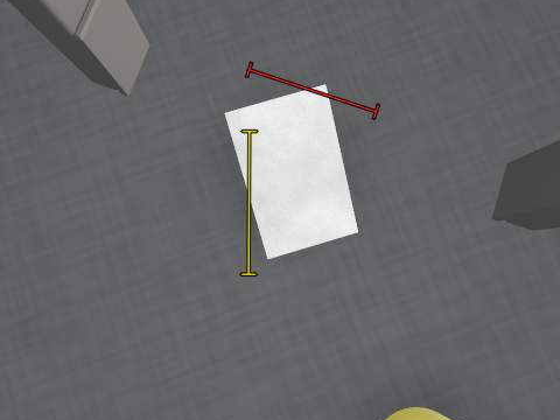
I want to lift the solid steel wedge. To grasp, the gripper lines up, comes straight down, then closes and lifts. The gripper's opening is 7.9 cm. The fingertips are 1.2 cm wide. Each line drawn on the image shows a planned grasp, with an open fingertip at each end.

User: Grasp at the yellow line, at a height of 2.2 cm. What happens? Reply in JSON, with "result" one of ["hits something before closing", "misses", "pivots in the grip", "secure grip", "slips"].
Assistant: {"result": "hits something before closing"}
